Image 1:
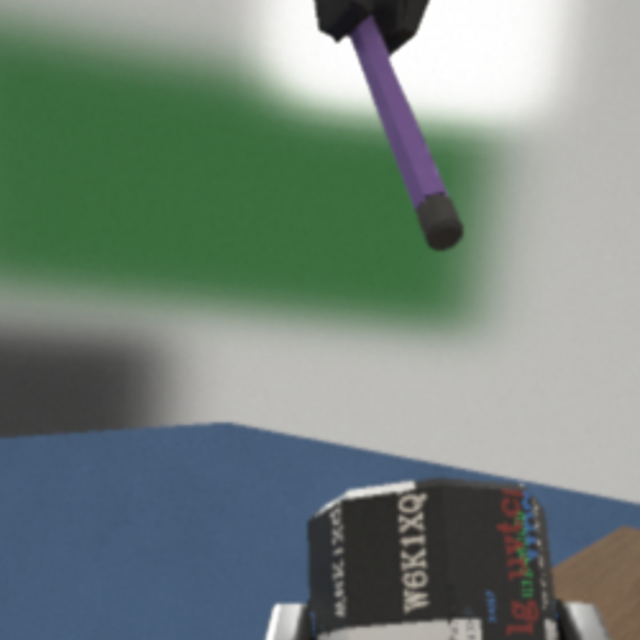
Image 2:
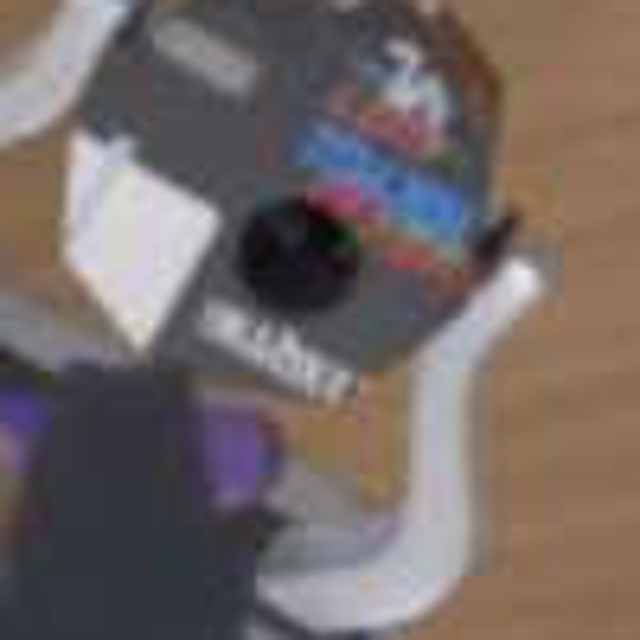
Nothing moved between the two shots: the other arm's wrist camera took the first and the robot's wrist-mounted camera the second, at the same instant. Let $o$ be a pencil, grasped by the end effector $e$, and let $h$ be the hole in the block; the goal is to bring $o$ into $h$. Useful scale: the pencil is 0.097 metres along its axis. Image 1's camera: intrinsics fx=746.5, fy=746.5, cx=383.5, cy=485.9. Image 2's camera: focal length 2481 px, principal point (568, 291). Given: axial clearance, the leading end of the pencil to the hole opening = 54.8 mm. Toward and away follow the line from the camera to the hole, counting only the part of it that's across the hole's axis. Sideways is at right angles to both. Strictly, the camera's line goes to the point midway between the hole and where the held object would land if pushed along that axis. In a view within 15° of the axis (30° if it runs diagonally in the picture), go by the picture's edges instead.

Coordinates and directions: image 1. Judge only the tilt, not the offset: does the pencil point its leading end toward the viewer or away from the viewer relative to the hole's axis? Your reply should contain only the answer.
toward

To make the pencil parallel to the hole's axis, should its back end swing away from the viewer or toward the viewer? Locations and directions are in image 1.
toward

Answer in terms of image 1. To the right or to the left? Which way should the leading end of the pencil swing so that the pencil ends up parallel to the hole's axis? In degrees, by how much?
left, 12°

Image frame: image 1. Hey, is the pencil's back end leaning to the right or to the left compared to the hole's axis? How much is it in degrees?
left, 12°
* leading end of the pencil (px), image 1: (446, 238)
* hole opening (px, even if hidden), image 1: (454, 501)
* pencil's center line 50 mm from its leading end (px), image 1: (388, 95)
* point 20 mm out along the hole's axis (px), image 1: (446, 400)
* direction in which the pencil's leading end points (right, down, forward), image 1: [0.23, 0.84, -0.49]
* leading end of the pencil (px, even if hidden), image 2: (240, 454)
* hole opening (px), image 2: (297, 258)
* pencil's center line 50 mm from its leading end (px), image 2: (111, 467)
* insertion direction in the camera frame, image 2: [0.02, -0.27, 0.96]
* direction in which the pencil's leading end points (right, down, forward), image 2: [0.02, 0.05, 1.00]
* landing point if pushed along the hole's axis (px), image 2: (319, 274)
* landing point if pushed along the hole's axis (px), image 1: (468, 500)

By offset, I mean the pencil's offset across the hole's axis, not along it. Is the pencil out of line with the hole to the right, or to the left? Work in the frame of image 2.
right

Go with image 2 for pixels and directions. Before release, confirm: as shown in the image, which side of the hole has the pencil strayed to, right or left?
Right
